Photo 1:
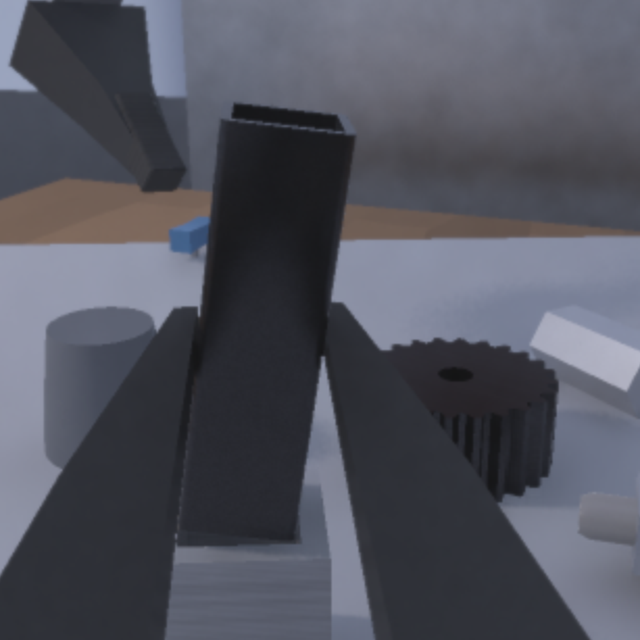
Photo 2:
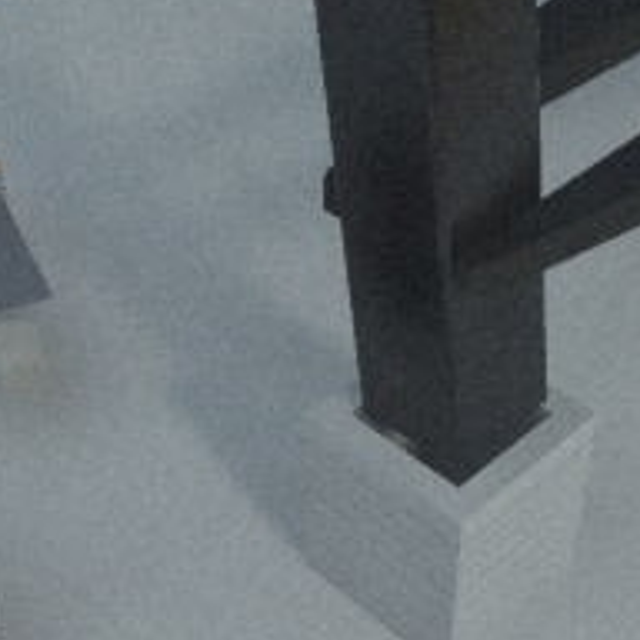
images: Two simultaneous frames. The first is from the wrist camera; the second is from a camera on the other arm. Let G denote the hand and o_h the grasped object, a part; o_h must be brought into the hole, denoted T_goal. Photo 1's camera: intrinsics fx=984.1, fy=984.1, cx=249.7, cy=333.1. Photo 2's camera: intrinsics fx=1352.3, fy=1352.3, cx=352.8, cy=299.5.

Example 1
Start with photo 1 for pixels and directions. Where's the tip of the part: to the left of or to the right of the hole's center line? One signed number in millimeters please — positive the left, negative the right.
0.2
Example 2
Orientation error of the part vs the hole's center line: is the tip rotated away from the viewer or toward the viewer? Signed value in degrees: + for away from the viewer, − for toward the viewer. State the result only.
0
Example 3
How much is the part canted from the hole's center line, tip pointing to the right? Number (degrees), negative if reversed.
-9
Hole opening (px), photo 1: [238, 512]
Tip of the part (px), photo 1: [237, 505]
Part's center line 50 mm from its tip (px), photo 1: [271, 234]
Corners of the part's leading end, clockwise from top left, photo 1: [185, 471], [291, 482], [295, 542], [177, 530]
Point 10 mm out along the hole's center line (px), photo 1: [236, 462]
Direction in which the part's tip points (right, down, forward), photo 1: [-0.11, 0.93, 0.36]
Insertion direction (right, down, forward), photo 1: [0.03, 0.93, 0.36]
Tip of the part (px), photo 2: [454, 404]
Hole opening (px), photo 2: [451, 413]
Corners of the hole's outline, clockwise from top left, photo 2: [349, 413], [445, 346], [553, 413], [458, 488]
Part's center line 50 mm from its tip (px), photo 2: [431, 90]
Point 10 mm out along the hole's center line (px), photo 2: [455, 362]
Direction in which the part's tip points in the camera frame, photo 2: [0.10, 0.83, 0.54]
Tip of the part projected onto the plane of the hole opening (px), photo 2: [454, 412]
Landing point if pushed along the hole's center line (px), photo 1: [237, 513]
